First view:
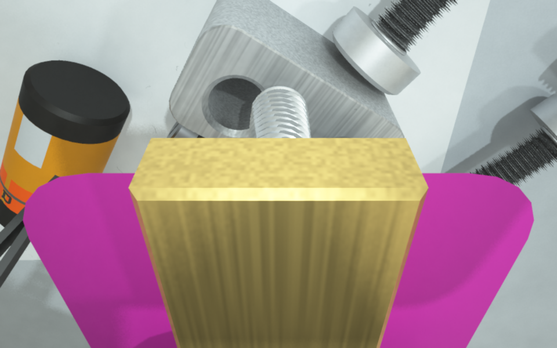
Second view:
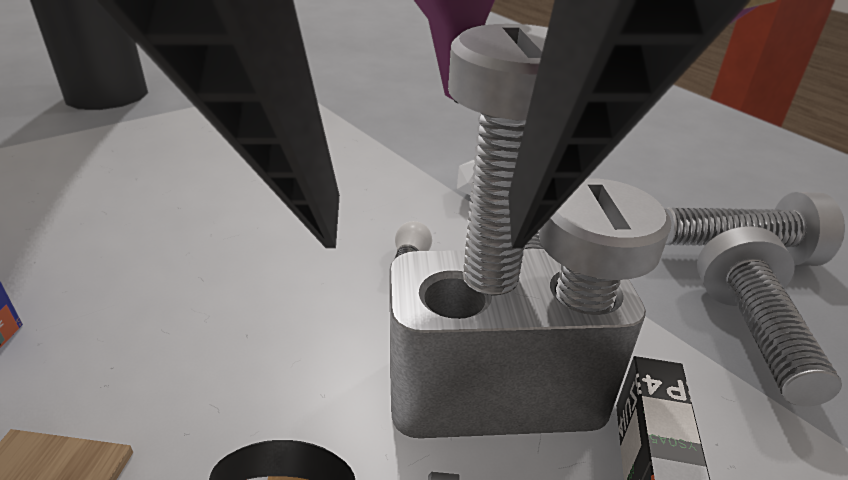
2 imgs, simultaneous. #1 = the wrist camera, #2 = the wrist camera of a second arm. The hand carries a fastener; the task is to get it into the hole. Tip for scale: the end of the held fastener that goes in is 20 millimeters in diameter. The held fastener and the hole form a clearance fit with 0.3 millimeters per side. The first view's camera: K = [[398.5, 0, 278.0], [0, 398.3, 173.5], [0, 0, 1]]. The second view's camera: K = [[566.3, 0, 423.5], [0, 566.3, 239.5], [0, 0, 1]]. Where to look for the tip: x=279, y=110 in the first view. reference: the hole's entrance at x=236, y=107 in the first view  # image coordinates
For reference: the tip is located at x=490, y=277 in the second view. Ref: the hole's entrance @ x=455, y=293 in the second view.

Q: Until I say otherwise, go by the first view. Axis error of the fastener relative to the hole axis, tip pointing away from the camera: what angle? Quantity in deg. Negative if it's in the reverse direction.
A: -1
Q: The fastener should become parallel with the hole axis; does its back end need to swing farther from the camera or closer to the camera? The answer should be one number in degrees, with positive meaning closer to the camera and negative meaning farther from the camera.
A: 1
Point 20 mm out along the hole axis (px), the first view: x=231, y=138
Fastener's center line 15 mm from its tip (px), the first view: x=279, y=133
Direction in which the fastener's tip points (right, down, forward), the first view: [0.00, -0.62, 0.79]
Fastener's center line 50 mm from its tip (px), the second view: x=508, y=147
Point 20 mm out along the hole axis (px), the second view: x=459, y=245
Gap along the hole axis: 0.3 mm
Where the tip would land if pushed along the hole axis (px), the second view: x=490, y=278
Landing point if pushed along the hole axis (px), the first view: x=279, y=110
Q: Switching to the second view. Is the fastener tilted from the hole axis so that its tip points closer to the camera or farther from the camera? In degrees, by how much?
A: 0°
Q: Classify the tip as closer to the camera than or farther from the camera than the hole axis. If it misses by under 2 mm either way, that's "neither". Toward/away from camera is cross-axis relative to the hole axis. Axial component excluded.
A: Farther
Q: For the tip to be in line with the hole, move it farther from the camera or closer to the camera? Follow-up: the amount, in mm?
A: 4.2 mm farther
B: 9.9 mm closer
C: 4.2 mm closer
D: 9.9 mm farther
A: B
